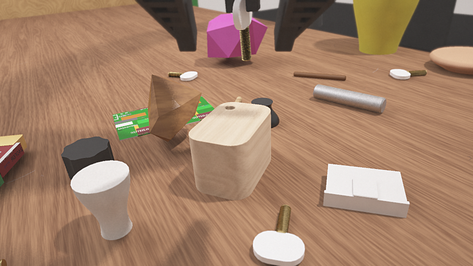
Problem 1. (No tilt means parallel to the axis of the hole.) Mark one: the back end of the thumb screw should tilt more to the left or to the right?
right
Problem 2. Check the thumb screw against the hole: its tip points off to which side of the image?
Right
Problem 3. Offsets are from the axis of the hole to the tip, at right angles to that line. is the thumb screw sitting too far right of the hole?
yes
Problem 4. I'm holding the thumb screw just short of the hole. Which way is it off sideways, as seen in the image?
Right.
